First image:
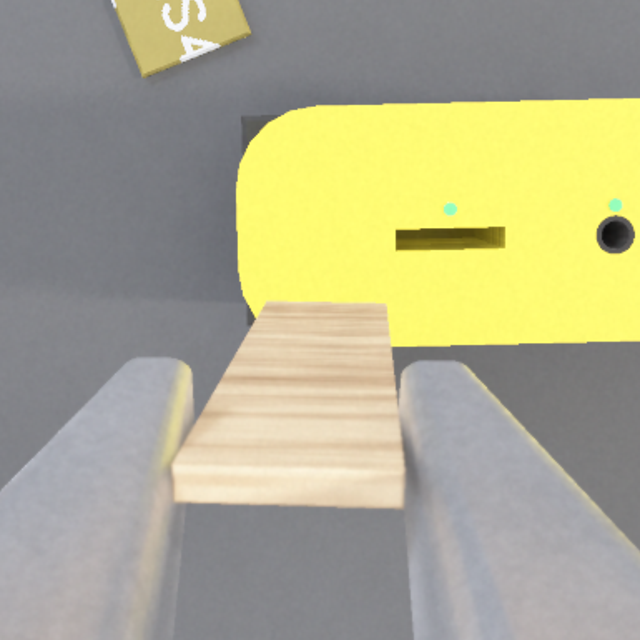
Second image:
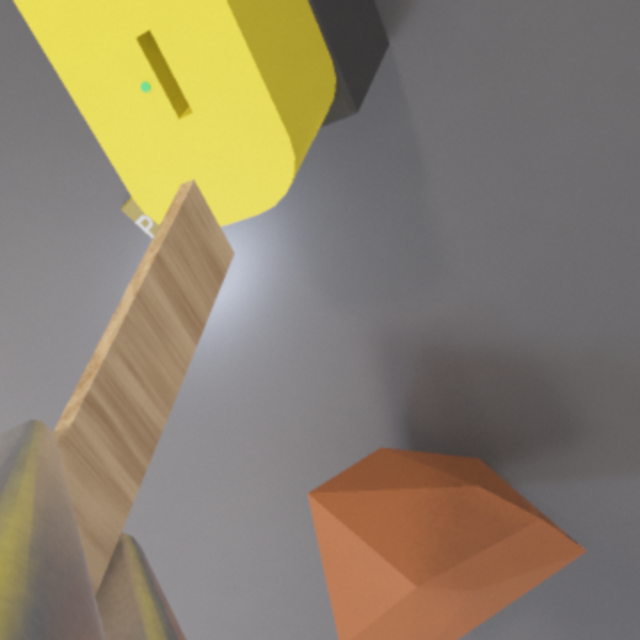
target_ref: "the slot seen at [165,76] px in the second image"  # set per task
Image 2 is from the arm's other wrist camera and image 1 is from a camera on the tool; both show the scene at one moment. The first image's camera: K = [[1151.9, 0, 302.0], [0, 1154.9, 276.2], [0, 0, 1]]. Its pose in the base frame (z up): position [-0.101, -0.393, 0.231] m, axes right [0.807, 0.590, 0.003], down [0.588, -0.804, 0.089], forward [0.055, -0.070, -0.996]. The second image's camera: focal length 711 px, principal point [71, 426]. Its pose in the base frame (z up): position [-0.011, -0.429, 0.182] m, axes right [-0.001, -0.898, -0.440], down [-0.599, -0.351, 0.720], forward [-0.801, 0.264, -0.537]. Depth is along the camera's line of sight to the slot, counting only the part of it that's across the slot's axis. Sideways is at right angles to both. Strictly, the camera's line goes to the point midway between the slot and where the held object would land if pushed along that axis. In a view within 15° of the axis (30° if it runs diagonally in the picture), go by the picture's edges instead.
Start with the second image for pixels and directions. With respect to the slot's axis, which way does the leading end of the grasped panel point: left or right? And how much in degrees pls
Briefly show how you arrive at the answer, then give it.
Leading end at [208, 218]
50 mm back along its center line: [106, 442]
If it were straight, that would be at [83, 429]
The difference has a component of 26.4 px right
At about 7.41 px/mm, that's 26.4 / 7.41 = 3.6 mm
Its rear end leans asin(3.6 / 50) = 4° that way, so its leading end points left
Answer: 4 degrees left
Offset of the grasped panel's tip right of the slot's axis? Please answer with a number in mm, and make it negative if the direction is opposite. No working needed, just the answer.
+20.7
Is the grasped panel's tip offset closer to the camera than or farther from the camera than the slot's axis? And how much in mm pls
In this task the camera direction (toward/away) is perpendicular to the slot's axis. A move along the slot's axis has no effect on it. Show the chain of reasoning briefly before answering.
Leading end at [208, 218], slot at [165, 76]
Gap along the axis ≈ 22.1 mm
Pushed straight in, it lands at [248, 152]
Its miss has a component of 10.7 px farther from the camera
Scale that way ≈ 5.02 px/mm
Offset = 10.7 / 5.02 = 2.1 mm
Answer: 2.1 mm farther
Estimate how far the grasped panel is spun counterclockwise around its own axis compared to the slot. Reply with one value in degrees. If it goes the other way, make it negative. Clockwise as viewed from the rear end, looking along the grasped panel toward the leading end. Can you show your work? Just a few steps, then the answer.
Across its leading end, its midline runs from [187, 180] to [228, 254]
Matched to the slot, that would run from [186, 181] to [230, 254]
So it's rolled about 2° clockwise
Answer: -2
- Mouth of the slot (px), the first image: [450, 238]
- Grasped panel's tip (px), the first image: [326, 311]
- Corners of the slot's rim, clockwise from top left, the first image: [395, 229], [505, 226], [505, 248], [396, 251]
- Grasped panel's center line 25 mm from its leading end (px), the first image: [318, 347]
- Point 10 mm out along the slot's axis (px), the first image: [459, 242]
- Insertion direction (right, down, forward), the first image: [0.00, -0.09, 1.00]
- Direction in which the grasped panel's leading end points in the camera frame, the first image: [0.06, -0.13, 0.99]
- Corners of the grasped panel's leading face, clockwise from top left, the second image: [181, 183], [194, 178], [235, 252], [222, 256]
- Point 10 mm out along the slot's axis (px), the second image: [144, 102]
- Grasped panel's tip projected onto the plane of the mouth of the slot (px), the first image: [322, 294]
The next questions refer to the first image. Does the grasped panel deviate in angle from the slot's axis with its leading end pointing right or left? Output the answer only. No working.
Right
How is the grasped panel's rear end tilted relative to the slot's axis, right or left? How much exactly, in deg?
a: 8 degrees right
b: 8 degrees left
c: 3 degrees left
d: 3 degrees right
c
